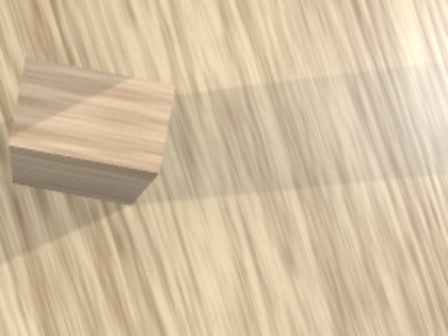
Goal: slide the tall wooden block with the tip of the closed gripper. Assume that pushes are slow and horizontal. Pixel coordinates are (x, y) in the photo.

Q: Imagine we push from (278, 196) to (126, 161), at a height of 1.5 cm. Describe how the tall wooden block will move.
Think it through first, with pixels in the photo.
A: In the photo, it goes mostly left.
The center of mass is at (84, 139). Projected to the push's height, it's at (80, 151).
The push's line passes through the center of mass.
Pushing left, through the center of mass, slides it with almost no turn.
Answer: It slides along with almost no turn.
